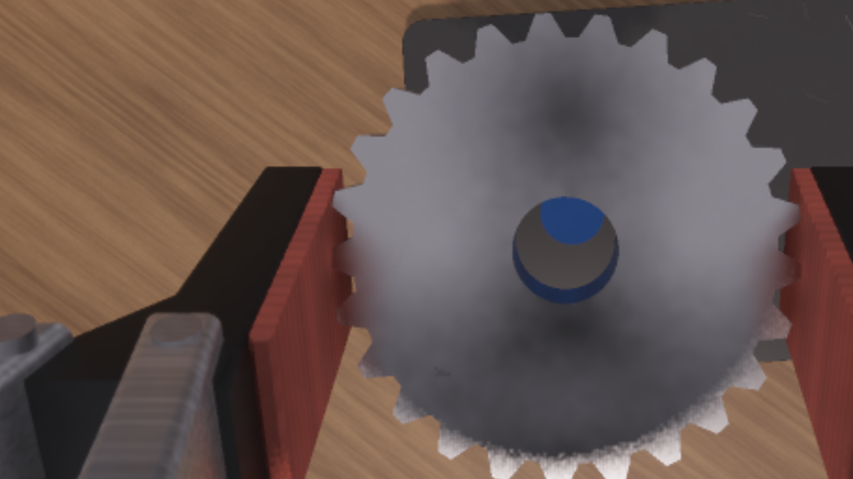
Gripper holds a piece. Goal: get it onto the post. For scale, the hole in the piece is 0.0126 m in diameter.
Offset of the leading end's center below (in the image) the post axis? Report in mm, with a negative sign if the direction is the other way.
0

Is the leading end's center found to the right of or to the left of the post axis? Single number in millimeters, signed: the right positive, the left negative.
-1

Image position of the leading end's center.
[565, 239]

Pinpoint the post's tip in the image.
[572, 212]

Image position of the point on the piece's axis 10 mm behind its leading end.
[565, 249]

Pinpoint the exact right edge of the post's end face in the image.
[604, 212]

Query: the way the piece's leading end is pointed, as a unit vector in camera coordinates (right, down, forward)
[0.00, 0.01, 1.00]

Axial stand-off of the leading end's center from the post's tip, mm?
Hard to tell when looking along the axis: about 24 to 42 mm. A side view would settle it.

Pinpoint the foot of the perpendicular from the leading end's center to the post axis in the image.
[573, 238]

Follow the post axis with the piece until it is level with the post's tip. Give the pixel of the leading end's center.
[565, 213]
